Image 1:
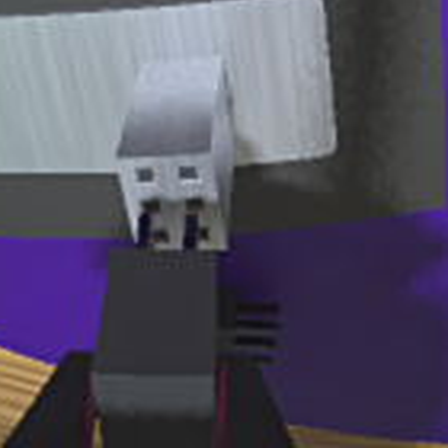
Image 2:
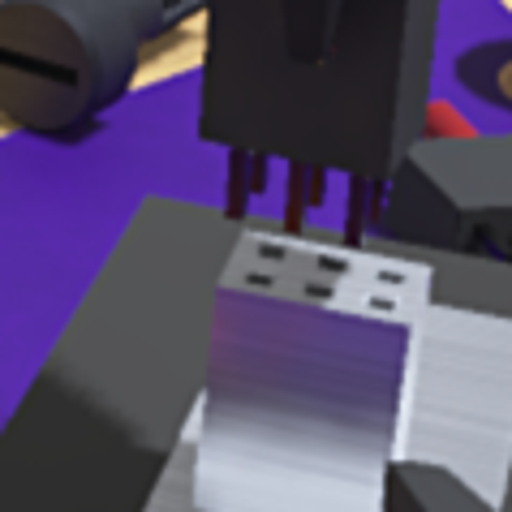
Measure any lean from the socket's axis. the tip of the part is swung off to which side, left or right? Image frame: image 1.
left
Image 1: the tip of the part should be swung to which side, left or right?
right
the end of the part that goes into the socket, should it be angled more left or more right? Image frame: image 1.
right
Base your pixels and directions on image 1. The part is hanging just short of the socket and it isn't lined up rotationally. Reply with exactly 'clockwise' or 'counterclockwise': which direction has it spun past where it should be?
clockwise
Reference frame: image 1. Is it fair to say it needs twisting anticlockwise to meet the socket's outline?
Yes
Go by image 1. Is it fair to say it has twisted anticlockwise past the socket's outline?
No
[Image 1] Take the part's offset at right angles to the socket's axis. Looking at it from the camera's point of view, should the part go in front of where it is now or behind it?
front
